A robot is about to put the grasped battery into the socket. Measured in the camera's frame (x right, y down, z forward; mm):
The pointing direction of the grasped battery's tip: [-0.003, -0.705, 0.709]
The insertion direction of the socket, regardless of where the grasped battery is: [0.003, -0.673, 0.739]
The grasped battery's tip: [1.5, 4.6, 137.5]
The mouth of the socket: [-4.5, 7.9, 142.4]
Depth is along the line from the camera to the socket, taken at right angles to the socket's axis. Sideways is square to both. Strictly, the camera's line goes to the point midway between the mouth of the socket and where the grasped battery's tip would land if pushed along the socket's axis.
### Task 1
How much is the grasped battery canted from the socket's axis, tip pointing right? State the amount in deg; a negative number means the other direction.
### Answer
0

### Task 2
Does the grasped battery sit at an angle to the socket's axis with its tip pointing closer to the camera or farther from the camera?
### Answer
closer

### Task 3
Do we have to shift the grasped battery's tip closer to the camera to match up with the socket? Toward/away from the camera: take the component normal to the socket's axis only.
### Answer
no

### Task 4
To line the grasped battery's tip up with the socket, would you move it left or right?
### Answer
left
